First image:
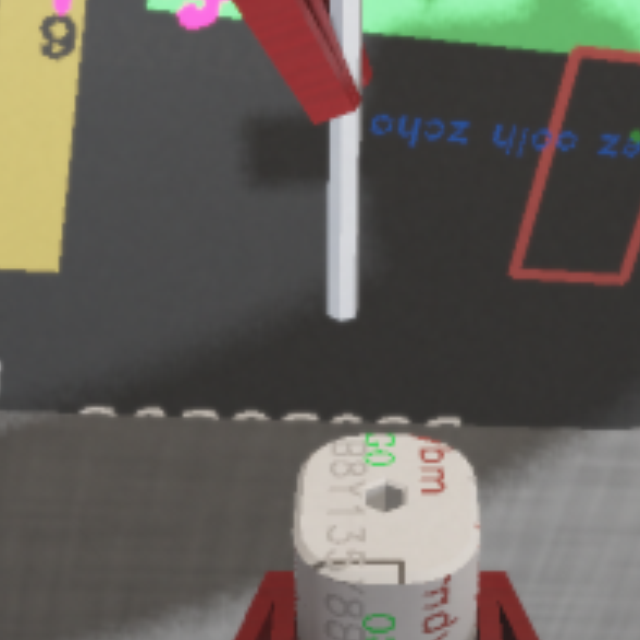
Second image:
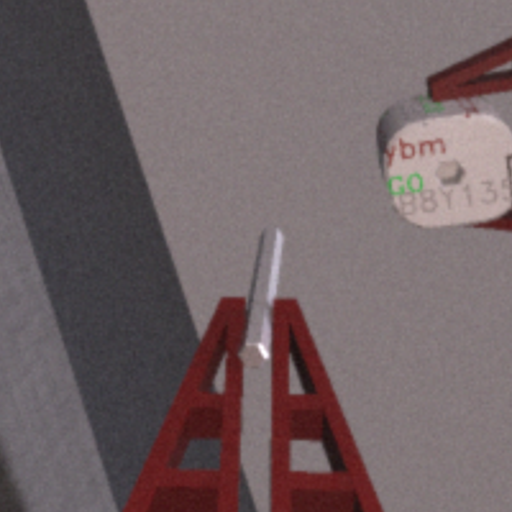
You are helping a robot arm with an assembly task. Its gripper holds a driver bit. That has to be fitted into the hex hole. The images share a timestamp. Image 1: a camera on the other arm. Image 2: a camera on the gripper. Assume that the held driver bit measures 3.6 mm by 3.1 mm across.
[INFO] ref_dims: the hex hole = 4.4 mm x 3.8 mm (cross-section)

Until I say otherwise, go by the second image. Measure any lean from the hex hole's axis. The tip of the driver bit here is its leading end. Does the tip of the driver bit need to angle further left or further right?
Further left

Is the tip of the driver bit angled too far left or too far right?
Too far right

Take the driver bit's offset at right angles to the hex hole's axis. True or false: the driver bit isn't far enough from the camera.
False

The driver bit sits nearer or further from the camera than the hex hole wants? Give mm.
Further, 3.8 mm.

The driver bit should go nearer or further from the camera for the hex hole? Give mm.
Nearer, 3.8 mm.

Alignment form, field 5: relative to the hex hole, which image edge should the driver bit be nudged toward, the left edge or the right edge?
Right edge

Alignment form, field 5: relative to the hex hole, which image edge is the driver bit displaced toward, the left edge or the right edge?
Left edge

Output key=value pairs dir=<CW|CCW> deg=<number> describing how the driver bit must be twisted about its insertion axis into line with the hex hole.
dir=CCW deg=10.1

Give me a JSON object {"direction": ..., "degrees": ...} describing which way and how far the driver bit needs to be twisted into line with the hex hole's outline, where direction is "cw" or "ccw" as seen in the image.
{"direction": "ccw", "degrees": 10.1}

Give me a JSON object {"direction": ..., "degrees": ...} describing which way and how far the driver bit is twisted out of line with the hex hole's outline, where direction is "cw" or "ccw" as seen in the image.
{"direction": "cw", "degrees": 10.1}
